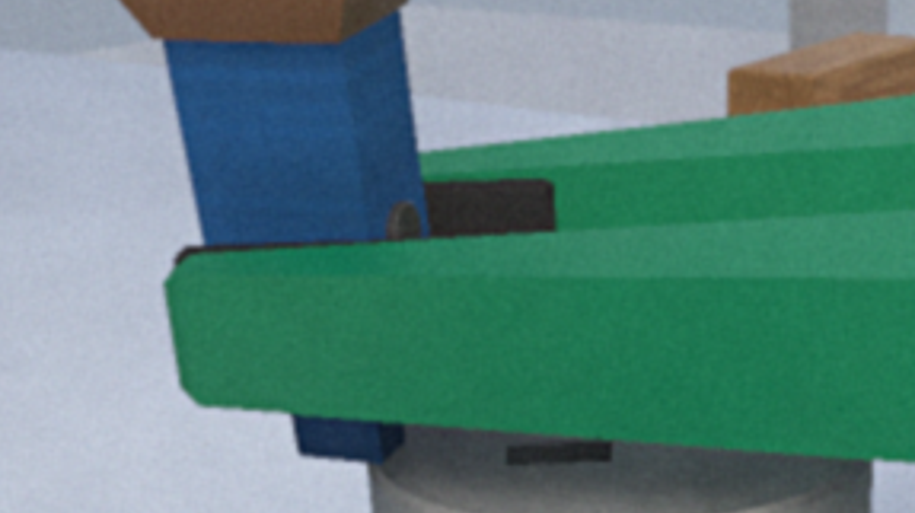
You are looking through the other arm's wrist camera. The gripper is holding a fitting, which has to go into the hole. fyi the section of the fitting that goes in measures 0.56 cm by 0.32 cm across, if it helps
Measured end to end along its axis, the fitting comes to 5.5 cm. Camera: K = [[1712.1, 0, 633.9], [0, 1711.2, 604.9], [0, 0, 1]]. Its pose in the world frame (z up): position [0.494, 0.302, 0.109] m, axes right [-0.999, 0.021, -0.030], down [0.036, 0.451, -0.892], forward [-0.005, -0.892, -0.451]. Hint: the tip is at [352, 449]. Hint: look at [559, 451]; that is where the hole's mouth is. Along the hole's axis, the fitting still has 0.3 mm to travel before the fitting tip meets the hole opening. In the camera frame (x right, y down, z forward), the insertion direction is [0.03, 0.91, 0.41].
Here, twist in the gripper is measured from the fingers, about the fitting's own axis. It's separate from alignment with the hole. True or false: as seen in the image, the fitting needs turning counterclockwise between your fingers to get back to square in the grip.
True

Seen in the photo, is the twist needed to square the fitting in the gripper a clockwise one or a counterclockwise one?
It's a counterclockwise twist.

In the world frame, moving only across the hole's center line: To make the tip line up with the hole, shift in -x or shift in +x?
-x

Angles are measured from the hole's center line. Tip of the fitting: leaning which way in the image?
Right

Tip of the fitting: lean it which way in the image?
Left

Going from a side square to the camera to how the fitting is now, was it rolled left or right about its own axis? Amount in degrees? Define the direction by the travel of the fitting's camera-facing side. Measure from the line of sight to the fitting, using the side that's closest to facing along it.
Left, 30 deg

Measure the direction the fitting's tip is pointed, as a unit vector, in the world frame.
[-0.03, -0.09, -1.00]

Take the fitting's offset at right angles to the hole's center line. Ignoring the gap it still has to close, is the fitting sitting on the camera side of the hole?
No

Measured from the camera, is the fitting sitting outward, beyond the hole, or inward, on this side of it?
Outward

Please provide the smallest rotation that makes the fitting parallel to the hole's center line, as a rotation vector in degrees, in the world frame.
[8, -2, 0]

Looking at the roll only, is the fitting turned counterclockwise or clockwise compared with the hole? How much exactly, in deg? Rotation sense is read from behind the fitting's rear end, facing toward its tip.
Clockwise, 20 deg

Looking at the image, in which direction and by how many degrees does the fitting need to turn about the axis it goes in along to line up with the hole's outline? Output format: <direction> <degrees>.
counterclockwise 20

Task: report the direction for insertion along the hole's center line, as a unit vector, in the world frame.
[0.00, 0.04, -1.00]

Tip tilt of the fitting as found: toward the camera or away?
As found, the tip is tilted 7° away from the camera.
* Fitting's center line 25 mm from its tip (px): [281, 17]
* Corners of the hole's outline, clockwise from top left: [507, 442], [612, 439], [612, 460], [504, 464]
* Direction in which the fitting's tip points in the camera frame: [0.06, 0.85, 0.53]
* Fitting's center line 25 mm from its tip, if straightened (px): [306, 5]
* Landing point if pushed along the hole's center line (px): [353, 455]
